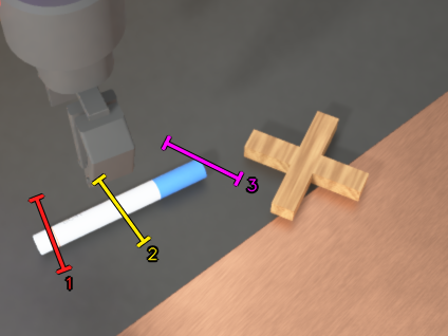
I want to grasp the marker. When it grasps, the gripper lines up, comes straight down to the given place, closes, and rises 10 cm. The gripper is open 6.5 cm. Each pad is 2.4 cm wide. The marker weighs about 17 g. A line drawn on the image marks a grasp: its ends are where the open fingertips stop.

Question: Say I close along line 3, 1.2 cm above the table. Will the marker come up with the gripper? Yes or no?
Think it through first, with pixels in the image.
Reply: Open fingertips: (166, 142) and (238, 178)
Way in: clear.
The fingers overlap it by 0.4 cm from their tips.
They meet a corner or a slope.
That's too steep for friction to hold.
Answer: No
